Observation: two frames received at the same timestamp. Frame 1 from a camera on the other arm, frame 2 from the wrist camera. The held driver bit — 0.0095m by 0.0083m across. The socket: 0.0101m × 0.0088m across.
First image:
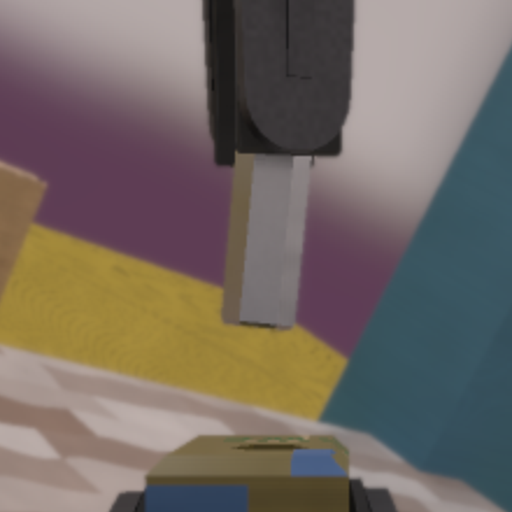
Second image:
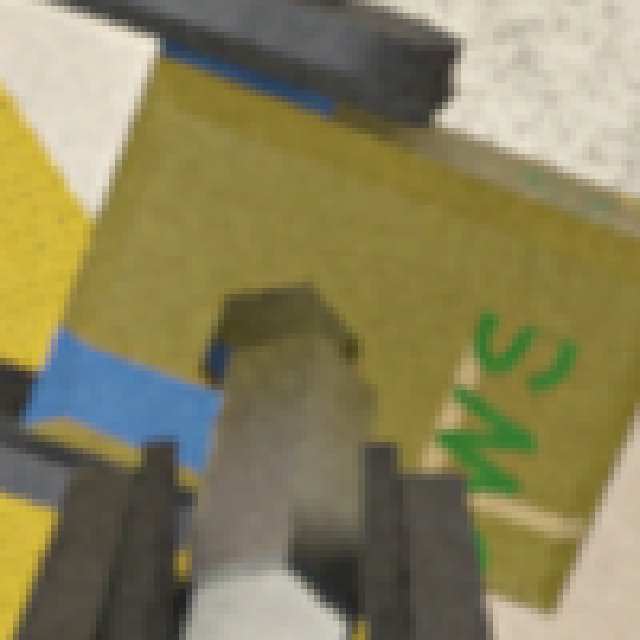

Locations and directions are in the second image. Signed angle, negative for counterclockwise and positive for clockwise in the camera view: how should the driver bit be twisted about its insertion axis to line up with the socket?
6°
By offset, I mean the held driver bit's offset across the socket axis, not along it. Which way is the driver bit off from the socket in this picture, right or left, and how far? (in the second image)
Right, 1 mm
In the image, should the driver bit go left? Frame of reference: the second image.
Yes
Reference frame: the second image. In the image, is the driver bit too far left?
No
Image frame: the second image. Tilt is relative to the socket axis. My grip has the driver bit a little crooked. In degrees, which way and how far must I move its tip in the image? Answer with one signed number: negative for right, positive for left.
2°
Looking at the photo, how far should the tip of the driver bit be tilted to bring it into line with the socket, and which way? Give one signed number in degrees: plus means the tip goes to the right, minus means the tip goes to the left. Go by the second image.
-2°
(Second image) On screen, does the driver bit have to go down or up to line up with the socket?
Down
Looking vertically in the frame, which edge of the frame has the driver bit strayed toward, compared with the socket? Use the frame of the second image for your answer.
The top edge
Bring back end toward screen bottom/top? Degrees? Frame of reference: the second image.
Toward screen top, 6°
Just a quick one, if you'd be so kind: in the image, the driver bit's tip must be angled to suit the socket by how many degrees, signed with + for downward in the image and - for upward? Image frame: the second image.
+6°
